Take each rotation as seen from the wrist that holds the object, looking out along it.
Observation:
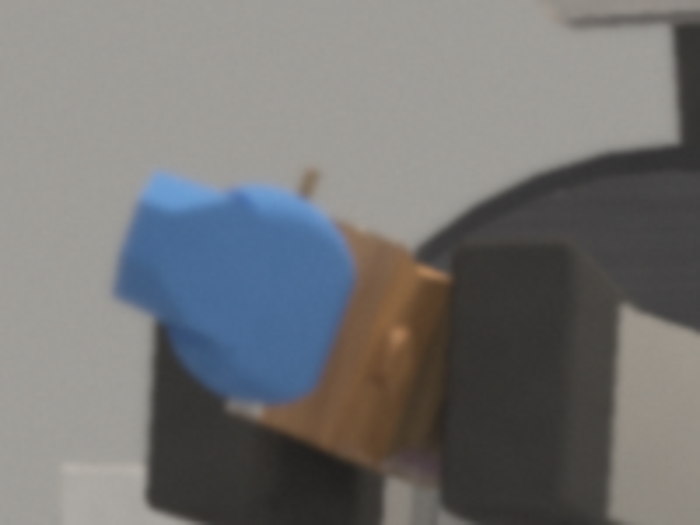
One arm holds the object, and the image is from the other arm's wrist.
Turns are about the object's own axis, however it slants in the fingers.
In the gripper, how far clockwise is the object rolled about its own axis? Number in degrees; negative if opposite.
-19
